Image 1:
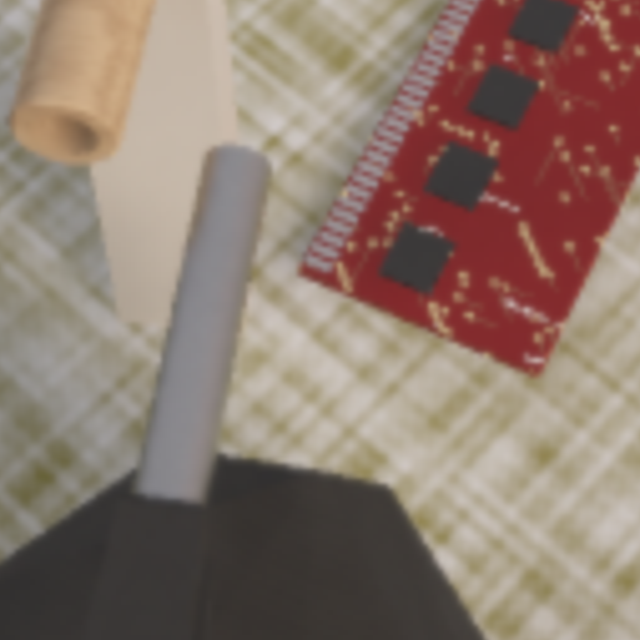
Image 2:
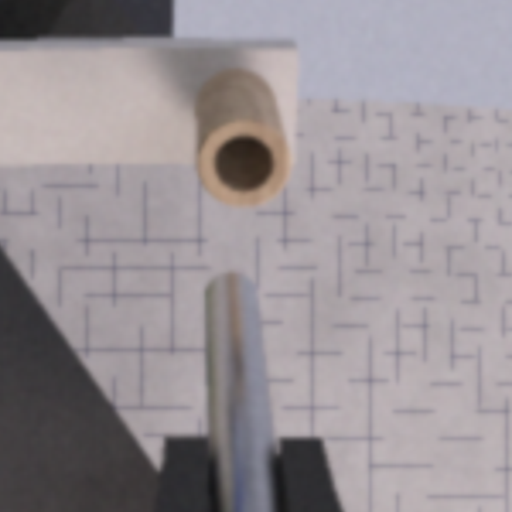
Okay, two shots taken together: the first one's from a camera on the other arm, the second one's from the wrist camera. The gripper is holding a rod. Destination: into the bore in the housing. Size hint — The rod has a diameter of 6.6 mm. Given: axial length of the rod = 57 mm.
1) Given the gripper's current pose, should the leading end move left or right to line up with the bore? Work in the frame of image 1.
left

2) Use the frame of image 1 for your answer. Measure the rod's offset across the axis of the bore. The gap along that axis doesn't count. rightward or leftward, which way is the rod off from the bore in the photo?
rightward

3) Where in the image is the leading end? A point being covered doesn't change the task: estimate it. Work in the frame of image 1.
(238, 163)

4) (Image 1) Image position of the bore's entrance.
(63, 134)

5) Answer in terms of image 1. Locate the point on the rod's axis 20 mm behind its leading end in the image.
(199, 351)

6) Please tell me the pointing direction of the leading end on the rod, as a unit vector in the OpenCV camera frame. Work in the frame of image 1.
[0.16, -0.76, 0.63]

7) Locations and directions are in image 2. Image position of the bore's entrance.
(244, 163)

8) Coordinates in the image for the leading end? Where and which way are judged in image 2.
(231, 296)

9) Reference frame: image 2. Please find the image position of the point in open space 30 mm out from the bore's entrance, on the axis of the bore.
(257, 260)

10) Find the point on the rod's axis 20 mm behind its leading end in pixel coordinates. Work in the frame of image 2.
(236, 373)

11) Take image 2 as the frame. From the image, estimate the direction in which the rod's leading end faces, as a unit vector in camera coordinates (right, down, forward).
[0.02, -0.57, 0.82]

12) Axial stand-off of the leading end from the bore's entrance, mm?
0.2 mm

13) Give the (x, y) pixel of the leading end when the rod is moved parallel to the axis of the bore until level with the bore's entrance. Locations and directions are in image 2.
(231, 296)

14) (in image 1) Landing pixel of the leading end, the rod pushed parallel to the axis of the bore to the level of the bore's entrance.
(238, 162)

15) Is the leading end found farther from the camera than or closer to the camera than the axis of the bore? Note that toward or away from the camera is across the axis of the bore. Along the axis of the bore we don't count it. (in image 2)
farther
